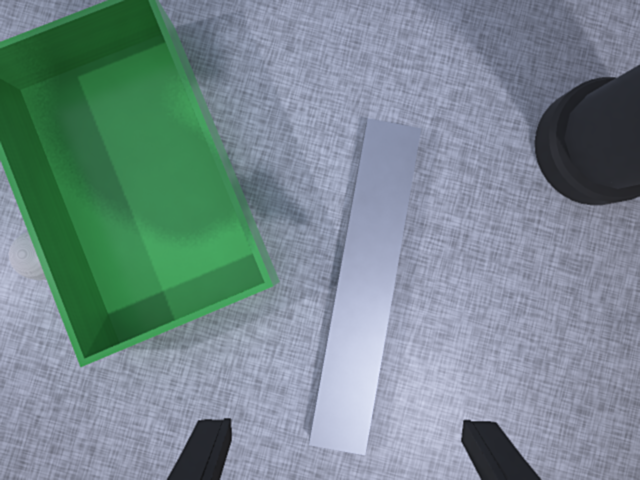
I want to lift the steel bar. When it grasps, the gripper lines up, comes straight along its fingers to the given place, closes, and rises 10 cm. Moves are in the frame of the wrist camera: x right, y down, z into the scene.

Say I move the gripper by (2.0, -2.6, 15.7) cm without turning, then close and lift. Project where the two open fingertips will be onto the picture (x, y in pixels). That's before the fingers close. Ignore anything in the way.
(313, 278) and (404, 279)

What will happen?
It's held firmly, and lifts cleanly.
